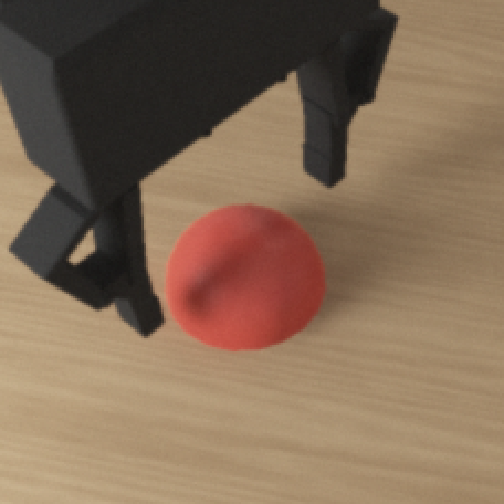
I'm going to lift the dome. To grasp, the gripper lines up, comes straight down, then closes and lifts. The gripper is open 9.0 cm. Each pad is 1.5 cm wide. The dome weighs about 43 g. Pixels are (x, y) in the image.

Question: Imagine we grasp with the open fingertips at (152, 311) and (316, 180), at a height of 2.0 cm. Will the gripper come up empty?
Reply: Yes
